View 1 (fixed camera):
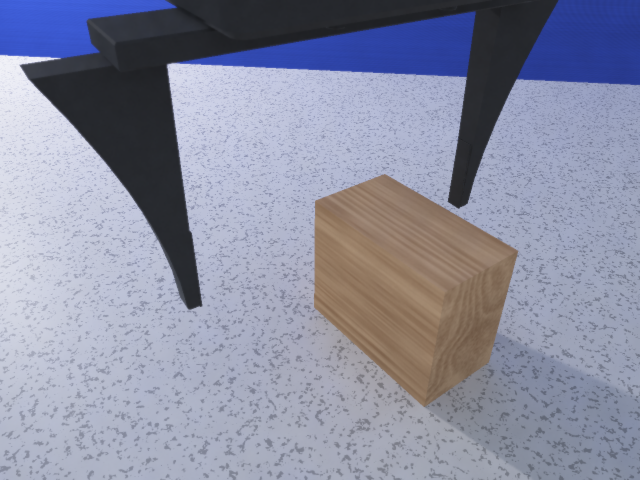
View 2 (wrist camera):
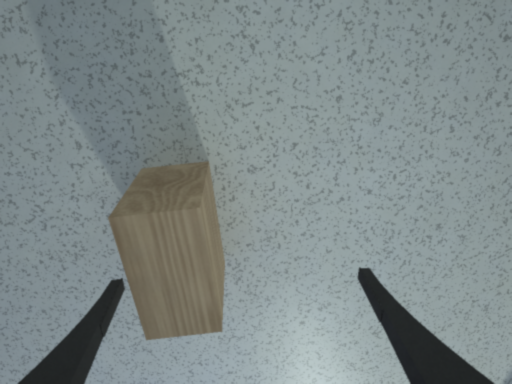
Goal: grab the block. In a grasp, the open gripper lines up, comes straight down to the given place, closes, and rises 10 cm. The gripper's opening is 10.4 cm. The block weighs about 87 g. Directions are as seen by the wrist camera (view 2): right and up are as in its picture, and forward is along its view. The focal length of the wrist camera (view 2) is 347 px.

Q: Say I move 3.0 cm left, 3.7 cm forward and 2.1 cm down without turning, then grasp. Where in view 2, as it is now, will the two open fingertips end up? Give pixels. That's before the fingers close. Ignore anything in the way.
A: (93, 304) and (284, 295)

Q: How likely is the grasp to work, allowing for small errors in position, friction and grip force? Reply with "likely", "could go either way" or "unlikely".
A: likely
